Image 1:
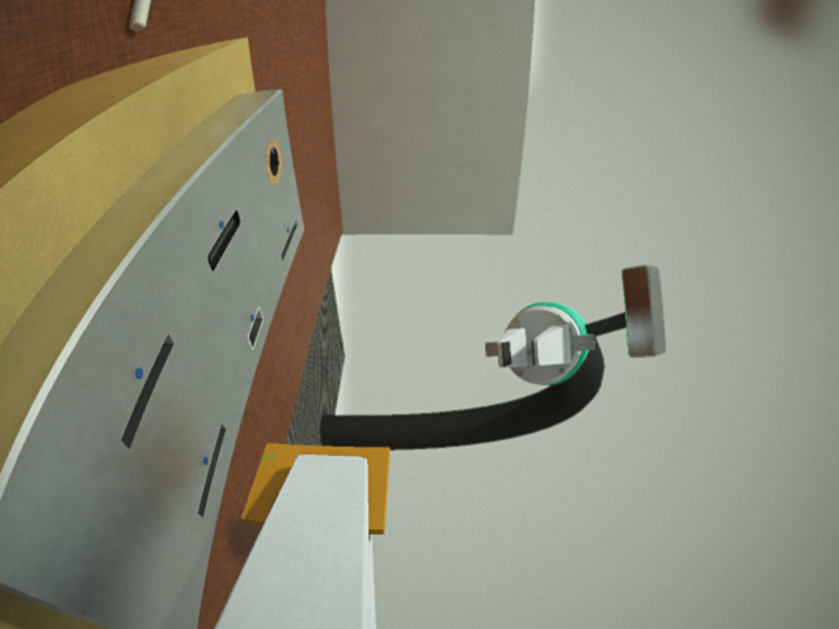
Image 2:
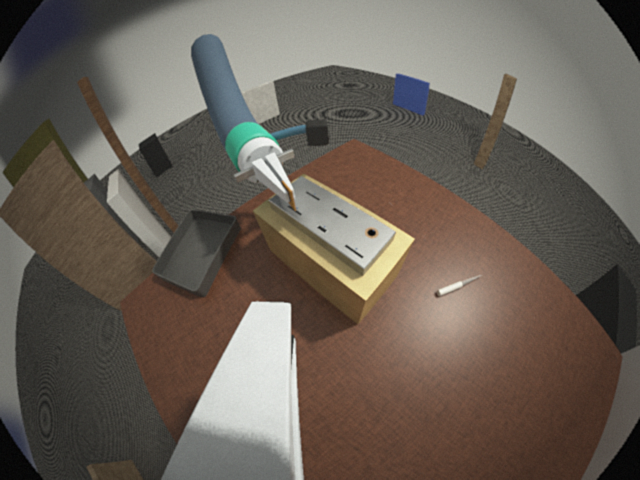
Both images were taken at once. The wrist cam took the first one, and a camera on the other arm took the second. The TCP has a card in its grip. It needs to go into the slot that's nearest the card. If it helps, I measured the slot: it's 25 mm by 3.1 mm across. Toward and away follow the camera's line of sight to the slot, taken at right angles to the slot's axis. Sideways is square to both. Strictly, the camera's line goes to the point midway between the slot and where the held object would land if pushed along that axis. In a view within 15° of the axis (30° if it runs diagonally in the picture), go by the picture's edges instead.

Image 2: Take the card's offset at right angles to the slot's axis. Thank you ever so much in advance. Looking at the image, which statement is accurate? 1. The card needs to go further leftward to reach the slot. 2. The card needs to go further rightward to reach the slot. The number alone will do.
2

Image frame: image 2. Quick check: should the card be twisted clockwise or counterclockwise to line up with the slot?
counterclockwise

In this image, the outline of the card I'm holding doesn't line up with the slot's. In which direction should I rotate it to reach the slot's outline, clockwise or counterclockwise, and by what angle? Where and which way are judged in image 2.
Counterclockwise, 15°.
